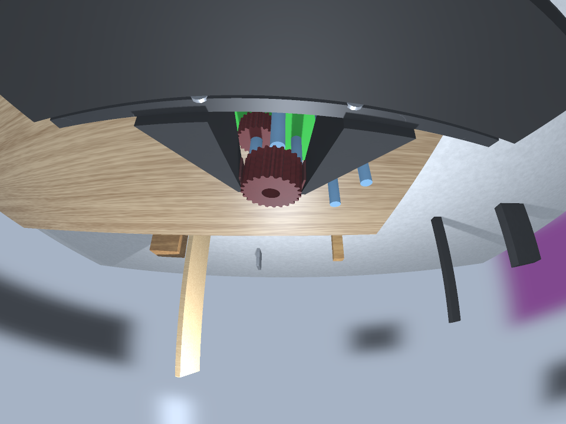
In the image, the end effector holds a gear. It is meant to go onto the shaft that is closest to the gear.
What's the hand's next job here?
Swing the gear's tail end 2.8° right, pivoting on its leading end. Move the gear 1.8 mm right. Then slide it straight on.
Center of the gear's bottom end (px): x=273, y=163
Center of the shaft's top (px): x=277, y=146
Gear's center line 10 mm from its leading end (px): x=272, y=179
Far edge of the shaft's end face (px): x=277, y=152
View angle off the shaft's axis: 47.2°
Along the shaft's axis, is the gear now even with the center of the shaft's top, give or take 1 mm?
No
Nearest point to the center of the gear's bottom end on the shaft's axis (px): x=277, y=164
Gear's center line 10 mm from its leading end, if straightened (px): x=273, y=179
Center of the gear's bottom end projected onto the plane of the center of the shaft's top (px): x=274, y=146
